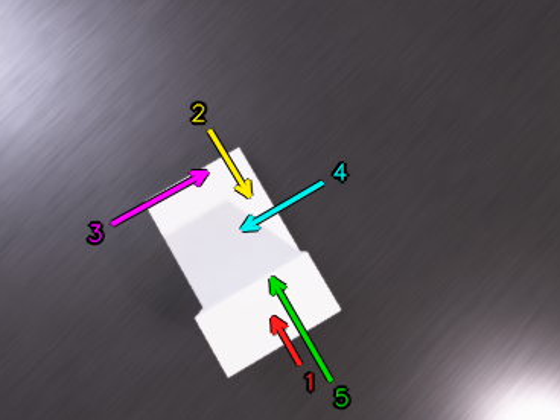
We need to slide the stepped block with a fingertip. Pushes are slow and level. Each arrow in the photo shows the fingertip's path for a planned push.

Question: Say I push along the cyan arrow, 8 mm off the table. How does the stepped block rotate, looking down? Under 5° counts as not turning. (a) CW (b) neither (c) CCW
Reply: c
